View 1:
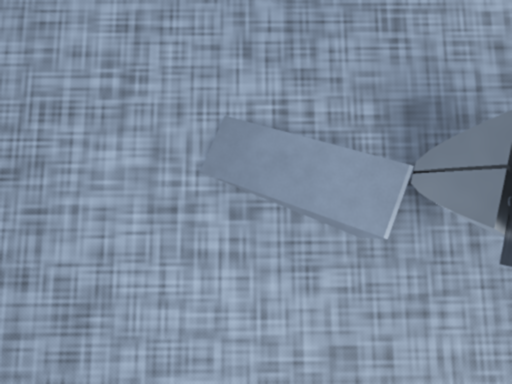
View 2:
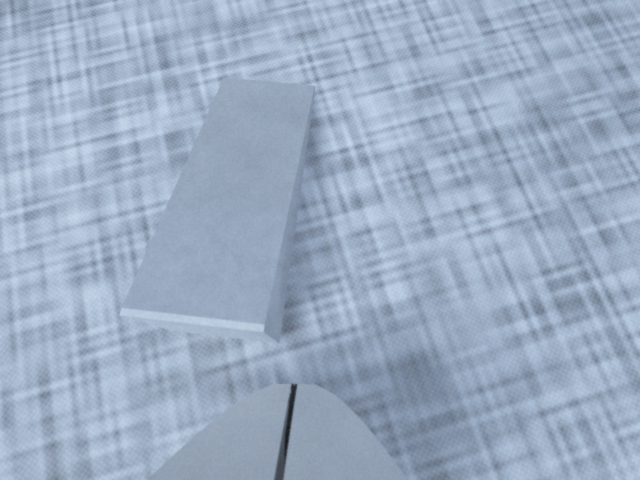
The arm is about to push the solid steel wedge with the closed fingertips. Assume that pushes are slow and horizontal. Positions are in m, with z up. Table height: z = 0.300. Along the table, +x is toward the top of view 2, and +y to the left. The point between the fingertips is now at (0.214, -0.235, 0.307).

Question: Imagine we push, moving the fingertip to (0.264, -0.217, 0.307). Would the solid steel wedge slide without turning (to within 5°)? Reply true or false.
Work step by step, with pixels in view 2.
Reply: The push goes from (294, 402) to (249, 260).
In view 2, it goes mostly up.
The center of mass is at (235, 224). Projected to the push's height, it's at (239, 231).
The push's line passes through the center of mass.
Pushing up, through the center of mass, slides it with almost no turn.
Answer: true
